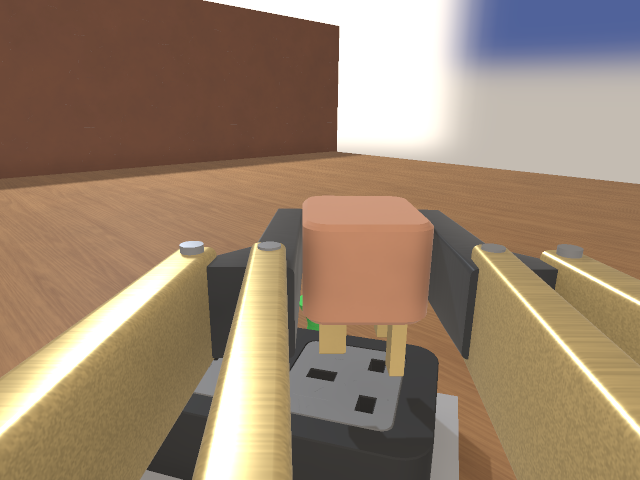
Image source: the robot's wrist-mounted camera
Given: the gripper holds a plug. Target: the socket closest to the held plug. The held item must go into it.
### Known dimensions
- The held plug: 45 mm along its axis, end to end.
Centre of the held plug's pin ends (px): (356, 351)
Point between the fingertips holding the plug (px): (357, 240)
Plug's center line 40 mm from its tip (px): (361, 224)
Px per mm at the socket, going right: 3.0
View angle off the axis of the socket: 56.1 deg
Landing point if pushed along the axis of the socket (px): (354, 392)
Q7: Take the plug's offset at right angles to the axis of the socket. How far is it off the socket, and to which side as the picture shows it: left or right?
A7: 3.7 mm to the right
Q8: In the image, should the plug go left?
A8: Yes
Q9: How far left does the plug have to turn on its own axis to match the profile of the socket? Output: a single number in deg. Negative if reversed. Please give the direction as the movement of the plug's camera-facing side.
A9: +18.1
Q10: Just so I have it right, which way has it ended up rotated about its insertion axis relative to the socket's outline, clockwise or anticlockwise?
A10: Anticlockwise
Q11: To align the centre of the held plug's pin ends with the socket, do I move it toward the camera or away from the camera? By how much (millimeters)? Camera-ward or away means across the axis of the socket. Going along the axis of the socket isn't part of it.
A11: Away, 7.1 mm
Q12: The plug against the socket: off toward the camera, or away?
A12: toward the camera
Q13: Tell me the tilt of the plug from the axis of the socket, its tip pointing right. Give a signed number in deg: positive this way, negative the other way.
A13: 0.0
